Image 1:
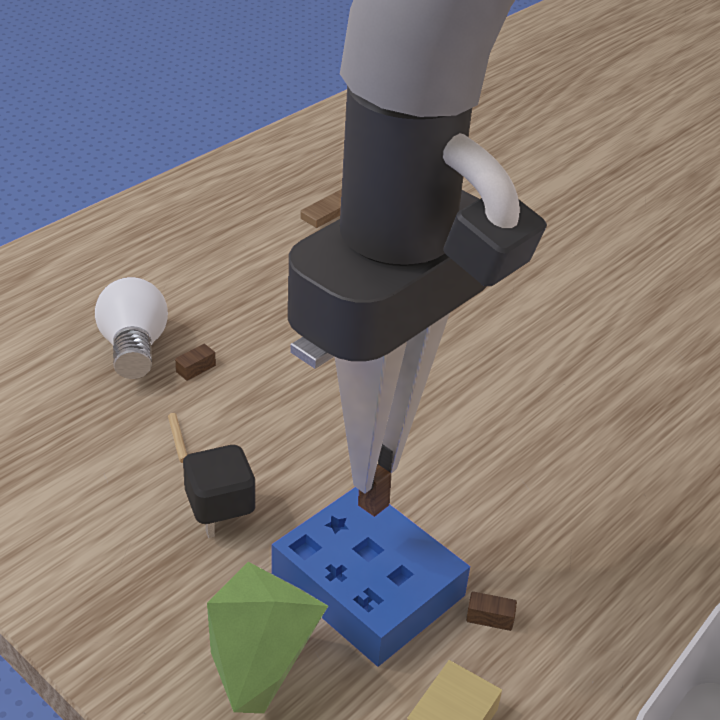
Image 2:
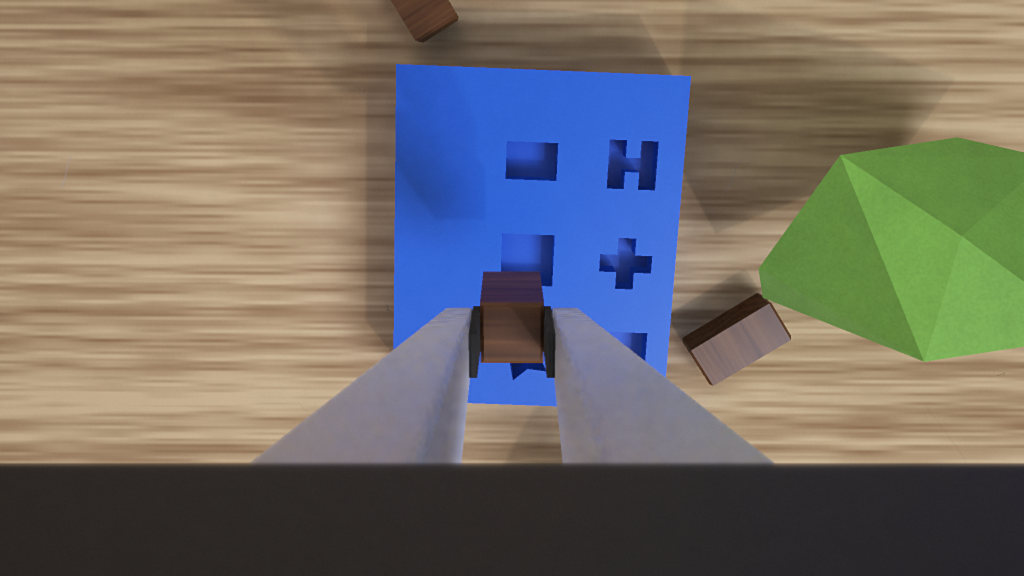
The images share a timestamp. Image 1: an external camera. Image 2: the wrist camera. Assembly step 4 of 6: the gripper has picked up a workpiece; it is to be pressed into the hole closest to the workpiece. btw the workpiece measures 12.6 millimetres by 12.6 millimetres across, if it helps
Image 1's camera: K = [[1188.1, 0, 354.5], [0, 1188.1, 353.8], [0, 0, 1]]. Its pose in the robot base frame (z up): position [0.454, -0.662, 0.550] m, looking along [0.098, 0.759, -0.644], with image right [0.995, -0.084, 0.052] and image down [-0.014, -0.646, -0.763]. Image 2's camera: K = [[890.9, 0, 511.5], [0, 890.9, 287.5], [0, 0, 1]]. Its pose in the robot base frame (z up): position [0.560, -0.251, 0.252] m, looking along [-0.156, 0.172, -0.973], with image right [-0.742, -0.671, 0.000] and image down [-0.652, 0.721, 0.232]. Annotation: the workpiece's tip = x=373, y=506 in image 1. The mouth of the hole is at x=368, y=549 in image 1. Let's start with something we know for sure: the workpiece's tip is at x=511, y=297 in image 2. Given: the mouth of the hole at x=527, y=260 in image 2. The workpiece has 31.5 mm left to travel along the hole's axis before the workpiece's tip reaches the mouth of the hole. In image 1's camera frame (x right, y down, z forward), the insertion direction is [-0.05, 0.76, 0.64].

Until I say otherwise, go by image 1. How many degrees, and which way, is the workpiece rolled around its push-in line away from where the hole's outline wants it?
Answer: 2.3° counterclockwise.
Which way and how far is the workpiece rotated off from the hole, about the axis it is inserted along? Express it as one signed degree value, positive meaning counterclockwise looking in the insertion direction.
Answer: +2.3°
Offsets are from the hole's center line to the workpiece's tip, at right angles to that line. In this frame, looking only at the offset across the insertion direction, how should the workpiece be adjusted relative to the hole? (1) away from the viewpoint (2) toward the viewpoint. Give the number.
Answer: 2
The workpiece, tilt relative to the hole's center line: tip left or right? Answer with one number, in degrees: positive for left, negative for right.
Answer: -1.4
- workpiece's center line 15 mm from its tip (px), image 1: x=374, y=487
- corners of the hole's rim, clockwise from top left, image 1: x=351, y=548, x=368, y=536, x=384, y=550, x=368, y=562
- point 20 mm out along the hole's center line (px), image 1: x=370, y=526
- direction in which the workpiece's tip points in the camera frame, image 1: [-0.03, 0.77, 0.63]
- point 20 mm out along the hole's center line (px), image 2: x=528, y=277
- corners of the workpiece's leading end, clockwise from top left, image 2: x=486, y=273, x=536, y=273, x=536, y=321, x=486, y=321
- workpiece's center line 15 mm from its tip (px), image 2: x=511, y=317
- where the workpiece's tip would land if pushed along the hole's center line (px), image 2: x=511, y=268
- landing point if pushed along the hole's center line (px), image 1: x=370, y=543
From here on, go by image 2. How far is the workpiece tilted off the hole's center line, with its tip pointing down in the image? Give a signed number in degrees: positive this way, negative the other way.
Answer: -1.6
